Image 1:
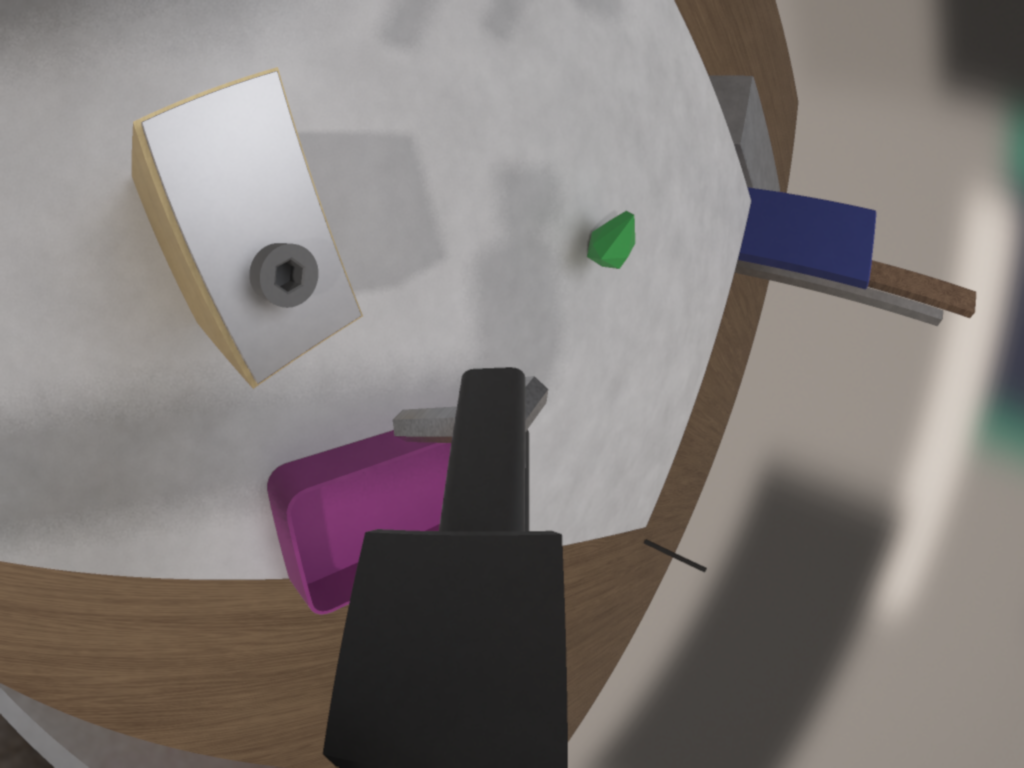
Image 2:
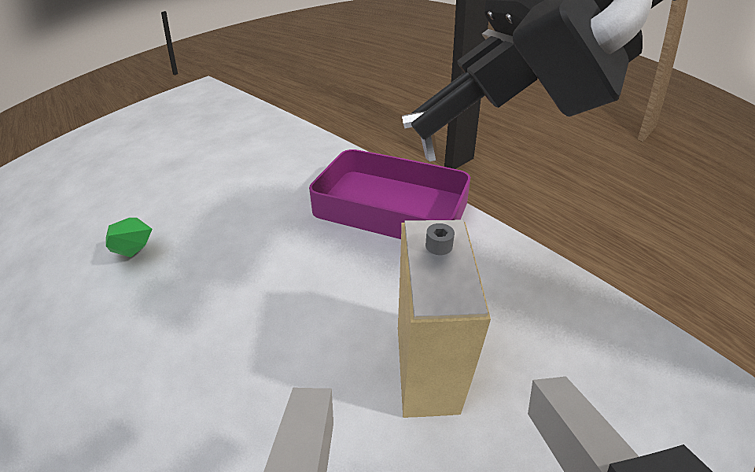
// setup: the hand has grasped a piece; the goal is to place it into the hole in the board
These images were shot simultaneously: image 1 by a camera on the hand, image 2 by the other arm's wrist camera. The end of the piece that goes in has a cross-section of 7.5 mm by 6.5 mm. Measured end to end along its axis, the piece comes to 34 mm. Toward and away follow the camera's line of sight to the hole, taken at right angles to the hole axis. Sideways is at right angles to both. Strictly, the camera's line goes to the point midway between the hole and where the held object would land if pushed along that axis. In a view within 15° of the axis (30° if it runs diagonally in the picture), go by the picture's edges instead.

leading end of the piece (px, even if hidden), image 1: [403, 425]
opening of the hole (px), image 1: [289, 275]
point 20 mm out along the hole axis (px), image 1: [323, 284]
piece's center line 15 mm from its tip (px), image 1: [448, 425]
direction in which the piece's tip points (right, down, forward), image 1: [-0.78, 0.08, 0.62]
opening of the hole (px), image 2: [440, 231]
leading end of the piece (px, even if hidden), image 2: [432, 157]
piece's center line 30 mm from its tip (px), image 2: [423, 118]
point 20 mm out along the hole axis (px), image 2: [443, 201]
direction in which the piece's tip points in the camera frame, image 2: [0.24, 0.53, 0.81]
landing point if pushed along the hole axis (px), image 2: [429, 193]
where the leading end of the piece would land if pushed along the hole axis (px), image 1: [351, 393]
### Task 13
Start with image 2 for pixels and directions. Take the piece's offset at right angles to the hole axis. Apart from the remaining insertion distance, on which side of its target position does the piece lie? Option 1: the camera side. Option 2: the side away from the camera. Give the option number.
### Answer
2
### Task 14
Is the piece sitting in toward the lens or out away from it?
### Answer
out
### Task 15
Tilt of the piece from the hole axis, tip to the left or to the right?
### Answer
right
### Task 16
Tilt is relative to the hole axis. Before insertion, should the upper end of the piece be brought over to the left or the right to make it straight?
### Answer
right
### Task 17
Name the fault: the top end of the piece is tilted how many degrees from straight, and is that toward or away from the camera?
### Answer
18.3 degrees toward the camera
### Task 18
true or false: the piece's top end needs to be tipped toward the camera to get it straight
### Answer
false
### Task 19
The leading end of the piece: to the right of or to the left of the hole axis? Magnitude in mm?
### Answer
left, 8.3 mm
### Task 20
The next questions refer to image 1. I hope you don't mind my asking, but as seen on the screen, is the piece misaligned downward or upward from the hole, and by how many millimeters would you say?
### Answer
Downward, 19.0 mm
